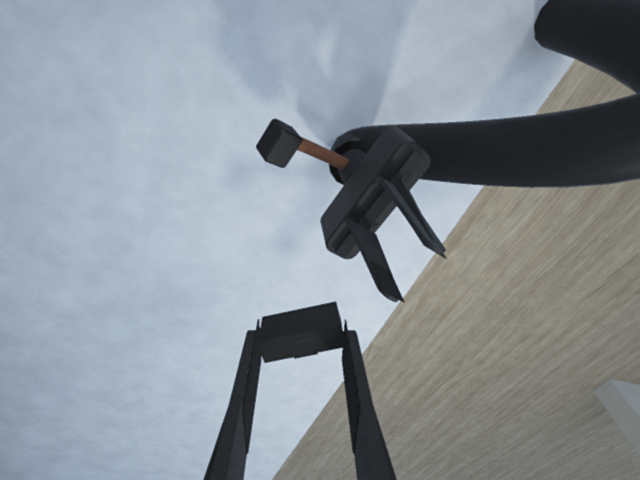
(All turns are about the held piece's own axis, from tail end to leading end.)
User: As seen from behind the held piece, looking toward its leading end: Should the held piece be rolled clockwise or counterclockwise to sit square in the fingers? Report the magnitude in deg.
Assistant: Clockwise, 15 degrees
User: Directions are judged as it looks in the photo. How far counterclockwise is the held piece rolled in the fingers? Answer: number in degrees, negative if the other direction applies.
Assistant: 15
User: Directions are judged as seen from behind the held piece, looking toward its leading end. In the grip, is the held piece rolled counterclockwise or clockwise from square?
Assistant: Counterclockwise
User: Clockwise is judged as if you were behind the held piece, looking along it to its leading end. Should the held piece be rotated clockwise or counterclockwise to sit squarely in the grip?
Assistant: Clockwise
